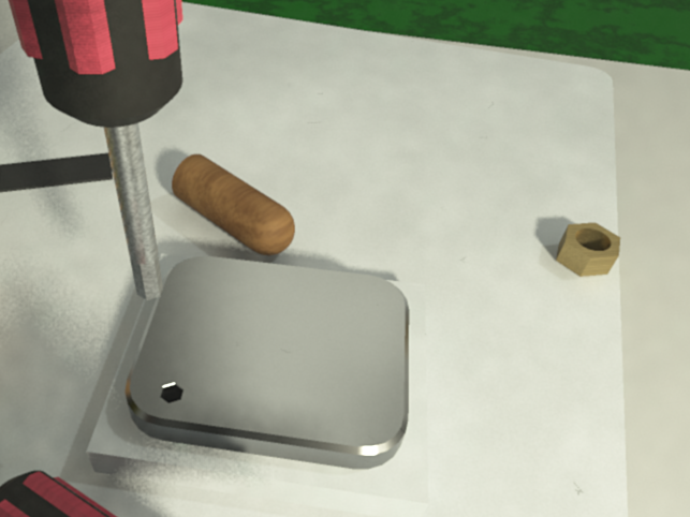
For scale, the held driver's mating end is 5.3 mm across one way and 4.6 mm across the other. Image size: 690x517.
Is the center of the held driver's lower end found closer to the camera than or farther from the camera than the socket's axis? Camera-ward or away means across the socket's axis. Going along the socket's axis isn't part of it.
Farther

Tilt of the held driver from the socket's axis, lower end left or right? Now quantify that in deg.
0°

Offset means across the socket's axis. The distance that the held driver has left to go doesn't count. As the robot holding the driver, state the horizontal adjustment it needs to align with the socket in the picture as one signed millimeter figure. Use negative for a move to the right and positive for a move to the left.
-1 mm
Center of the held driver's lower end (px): (150, 291)
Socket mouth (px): (171, 392)
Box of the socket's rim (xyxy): [160, 383, 182, 402]
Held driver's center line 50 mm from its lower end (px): (105, 39)
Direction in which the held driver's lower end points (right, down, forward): [0.00, 0.65, 0.76]
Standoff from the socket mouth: 34 mm
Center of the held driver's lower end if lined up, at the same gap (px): (155, 294)
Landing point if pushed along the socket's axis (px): (167, 390)
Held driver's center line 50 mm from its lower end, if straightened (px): (105, 39)
